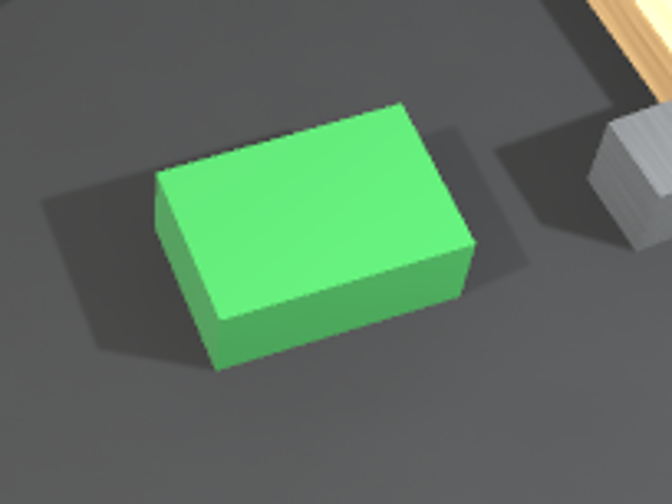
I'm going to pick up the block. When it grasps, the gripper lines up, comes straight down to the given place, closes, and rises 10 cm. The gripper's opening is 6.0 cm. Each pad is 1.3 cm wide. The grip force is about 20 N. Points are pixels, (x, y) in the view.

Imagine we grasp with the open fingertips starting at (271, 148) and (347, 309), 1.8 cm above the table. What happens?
It's held firmly, and lifts cleanly.
